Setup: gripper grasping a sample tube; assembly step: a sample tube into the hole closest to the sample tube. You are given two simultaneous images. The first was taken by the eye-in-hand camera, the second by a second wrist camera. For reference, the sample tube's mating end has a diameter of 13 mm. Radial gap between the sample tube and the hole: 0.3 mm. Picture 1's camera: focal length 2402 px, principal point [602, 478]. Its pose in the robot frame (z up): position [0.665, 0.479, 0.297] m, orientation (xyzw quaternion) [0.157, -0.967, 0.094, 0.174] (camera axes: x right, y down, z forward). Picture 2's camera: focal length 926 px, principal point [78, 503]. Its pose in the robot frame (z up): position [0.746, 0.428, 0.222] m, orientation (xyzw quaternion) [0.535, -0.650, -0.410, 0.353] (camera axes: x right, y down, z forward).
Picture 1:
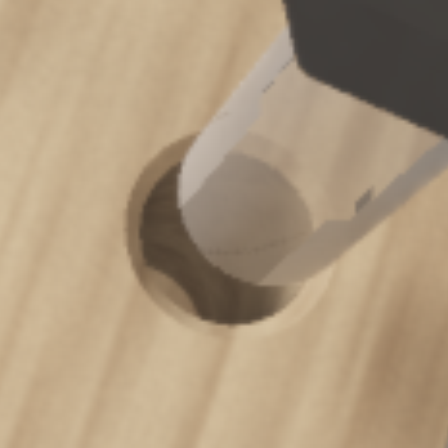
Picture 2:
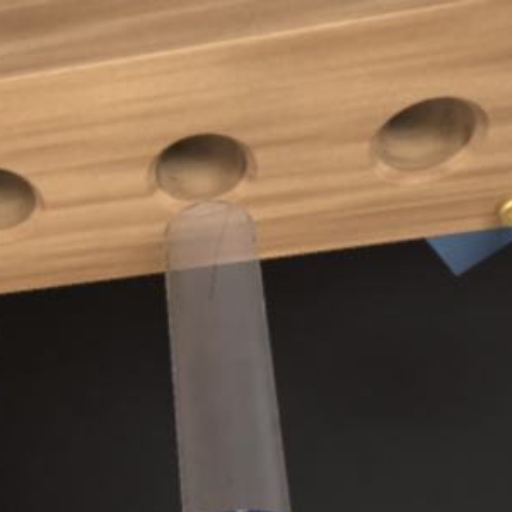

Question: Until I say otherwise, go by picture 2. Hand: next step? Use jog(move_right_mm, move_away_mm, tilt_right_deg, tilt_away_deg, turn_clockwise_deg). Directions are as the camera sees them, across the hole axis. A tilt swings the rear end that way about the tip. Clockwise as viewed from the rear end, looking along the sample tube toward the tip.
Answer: jog(-0.2, 0.0, 0, 0, 0)
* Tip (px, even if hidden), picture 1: [265, 200]
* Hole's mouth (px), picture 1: [232, 234]
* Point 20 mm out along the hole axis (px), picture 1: [298, 169]
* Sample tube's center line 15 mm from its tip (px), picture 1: [317, 147]
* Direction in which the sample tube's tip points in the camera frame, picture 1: [-0.36, 0.13, 0.92]
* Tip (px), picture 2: [208, 229]
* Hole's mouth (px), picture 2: [201, 176]
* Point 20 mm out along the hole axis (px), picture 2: [212, 286]
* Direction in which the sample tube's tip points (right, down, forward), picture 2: [-0.02, -0.91, 0.42]
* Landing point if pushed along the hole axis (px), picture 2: [203, 176]
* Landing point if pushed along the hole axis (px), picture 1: [234, 231]
